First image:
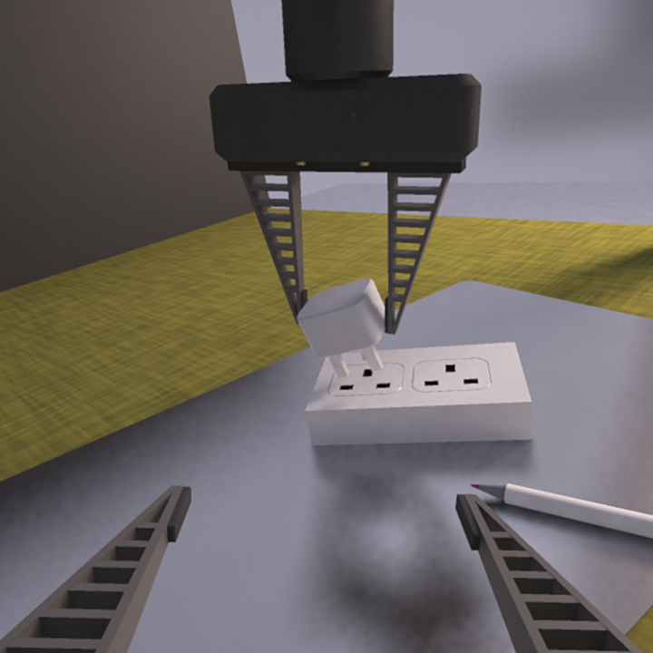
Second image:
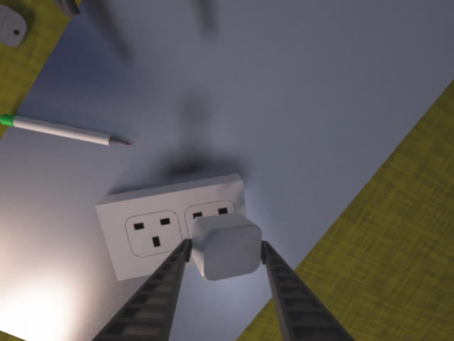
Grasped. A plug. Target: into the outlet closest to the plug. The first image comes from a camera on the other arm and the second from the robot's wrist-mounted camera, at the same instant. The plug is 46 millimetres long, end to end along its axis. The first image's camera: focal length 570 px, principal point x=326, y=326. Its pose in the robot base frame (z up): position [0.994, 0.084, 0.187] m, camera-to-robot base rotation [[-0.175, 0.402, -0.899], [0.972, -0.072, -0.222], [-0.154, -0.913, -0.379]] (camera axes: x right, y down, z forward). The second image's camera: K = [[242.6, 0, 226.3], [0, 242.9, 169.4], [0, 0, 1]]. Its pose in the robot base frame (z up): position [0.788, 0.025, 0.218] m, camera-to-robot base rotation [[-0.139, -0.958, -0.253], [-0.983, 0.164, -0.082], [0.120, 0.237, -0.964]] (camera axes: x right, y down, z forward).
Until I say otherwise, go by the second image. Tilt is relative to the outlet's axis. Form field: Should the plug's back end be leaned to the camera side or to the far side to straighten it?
The back end should be leaned 4° to the far side.
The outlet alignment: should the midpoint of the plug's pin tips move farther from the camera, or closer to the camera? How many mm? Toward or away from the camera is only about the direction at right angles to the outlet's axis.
Farther, 1 mm
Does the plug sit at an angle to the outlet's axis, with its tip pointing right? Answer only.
No
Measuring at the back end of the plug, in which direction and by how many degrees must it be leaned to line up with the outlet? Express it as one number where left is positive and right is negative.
+15°
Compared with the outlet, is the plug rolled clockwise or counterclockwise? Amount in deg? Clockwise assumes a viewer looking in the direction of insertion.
Clockwise, 10°
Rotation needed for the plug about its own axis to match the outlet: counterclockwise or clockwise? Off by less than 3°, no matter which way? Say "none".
Counterclockwise
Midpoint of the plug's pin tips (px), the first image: x=365, y=363
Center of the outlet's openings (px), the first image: x=366, y=378
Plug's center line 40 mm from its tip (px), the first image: x=338, y=306
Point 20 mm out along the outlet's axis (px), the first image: x=362, y=349
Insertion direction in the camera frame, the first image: [0.15, 0.91, 0.38]
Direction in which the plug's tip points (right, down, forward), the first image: [0.41, 0.84, 0.36]
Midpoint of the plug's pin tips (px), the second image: x=212, y=228
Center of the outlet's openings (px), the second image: x=212, y=223
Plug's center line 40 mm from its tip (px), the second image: x=230, y=249
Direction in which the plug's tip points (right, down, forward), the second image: [-0.36, -0.13, 0.92]
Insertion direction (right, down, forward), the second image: [-0.12, -0.24, 0.96]
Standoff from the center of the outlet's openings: 11 mm
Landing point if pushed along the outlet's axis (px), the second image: x=211, y=222
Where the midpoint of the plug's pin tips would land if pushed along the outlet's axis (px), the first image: x=367, y=379
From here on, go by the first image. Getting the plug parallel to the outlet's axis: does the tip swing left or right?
Left
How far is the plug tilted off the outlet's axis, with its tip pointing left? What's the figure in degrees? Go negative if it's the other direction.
-15
